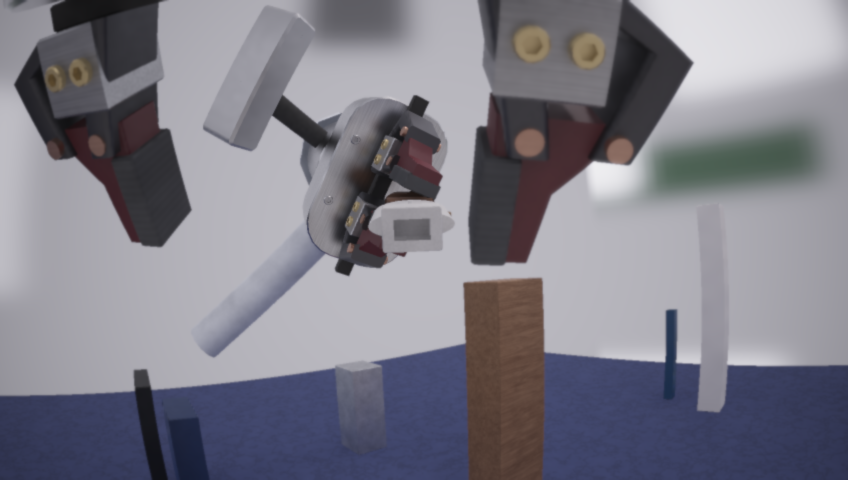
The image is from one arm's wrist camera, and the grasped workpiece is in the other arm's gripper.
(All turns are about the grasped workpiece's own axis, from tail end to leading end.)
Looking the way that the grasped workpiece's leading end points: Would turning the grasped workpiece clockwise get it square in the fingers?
no
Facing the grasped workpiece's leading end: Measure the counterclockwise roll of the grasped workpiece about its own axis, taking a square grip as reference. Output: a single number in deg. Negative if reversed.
27
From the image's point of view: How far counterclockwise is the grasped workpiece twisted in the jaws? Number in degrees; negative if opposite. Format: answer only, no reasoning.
27
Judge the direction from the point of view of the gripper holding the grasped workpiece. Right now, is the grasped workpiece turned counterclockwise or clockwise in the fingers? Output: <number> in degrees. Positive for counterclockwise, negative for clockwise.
-27
